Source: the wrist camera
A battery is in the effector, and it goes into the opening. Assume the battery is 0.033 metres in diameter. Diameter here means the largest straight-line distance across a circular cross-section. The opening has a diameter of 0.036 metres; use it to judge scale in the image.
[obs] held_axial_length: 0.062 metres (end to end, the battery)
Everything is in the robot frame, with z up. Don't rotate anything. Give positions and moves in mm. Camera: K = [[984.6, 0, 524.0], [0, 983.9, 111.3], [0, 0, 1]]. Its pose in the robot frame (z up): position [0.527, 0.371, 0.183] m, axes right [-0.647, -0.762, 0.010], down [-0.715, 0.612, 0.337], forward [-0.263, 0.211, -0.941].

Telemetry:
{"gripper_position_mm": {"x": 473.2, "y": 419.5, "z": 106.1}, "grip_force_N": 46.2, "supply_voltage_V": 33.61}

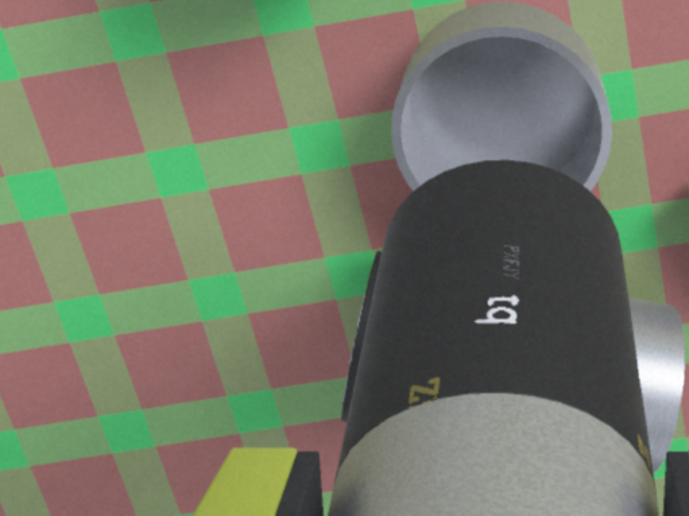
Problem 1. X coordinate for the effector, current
473.2 mm

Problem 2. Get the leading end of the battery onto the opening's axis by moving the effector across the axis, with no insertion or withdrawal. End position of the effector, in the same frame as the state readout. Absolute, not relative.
{"x": 475.3, "y": 418.5, "z": 106.1}

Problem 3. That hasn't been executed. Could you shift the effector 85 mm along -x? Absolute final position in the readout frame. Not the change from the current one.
{"x": 388.2, "y": 419.5, "z": 106.1}
